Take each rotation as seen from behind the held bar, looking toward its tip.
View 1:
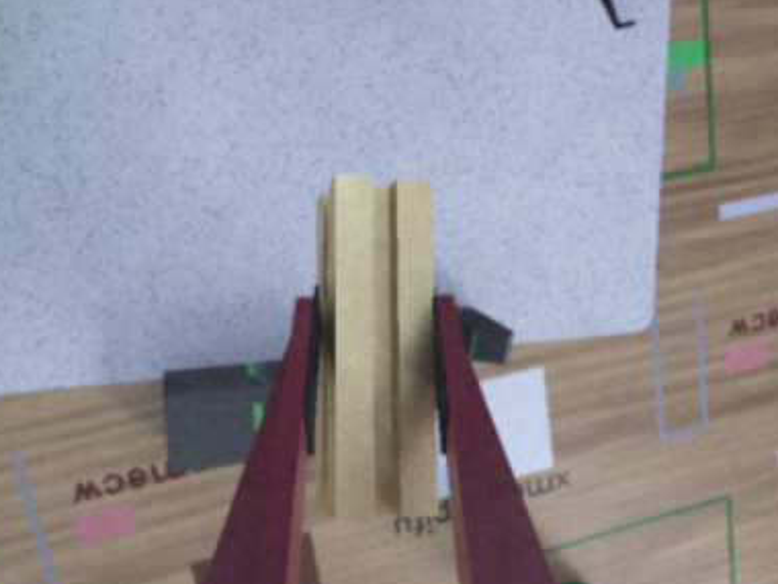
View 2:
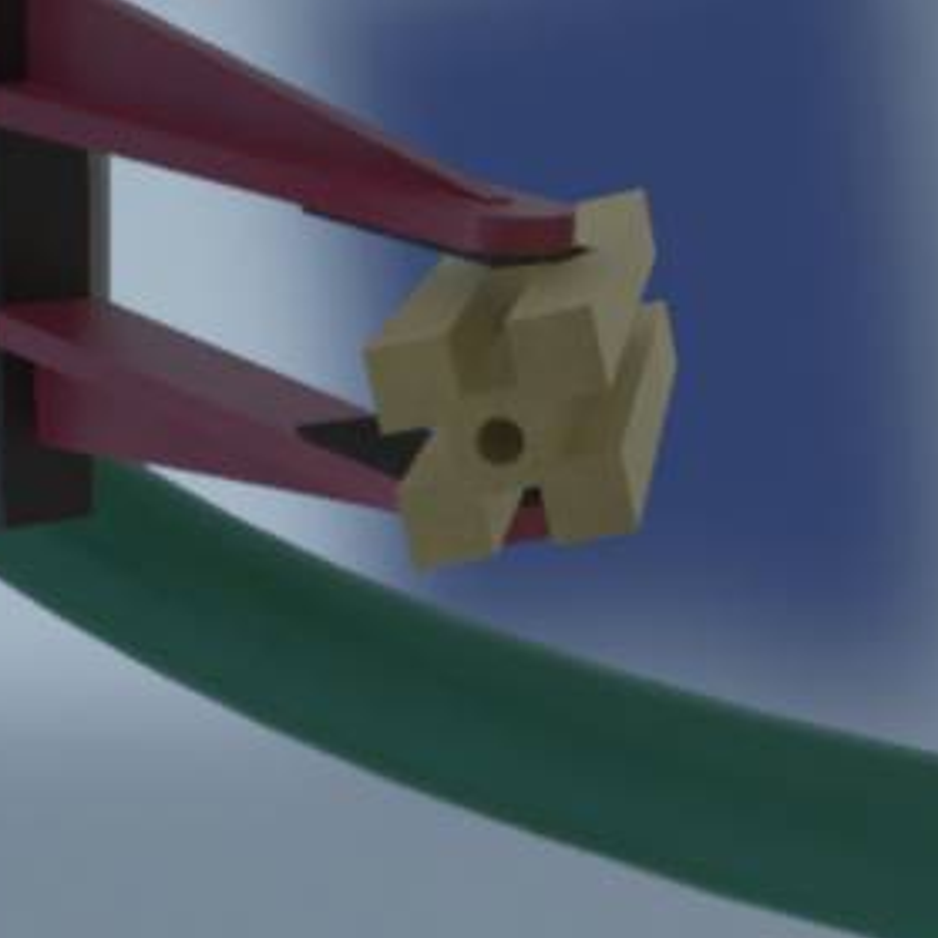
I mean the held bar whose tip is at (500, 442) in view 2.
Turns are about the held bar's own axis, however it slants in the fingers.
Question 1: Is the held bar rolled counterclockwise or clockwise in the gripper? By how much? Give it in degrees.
Clockwise, 16°

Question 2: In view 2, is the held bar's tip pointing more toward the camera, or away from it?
Toward
